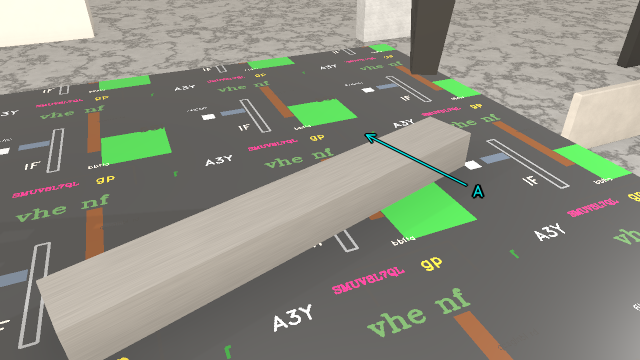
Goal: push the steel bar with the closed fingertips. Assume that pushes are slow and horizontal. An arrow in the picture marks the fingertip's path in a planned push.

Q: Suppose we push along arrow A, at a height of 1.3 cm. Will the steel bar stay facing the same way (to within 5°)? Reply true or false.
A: false
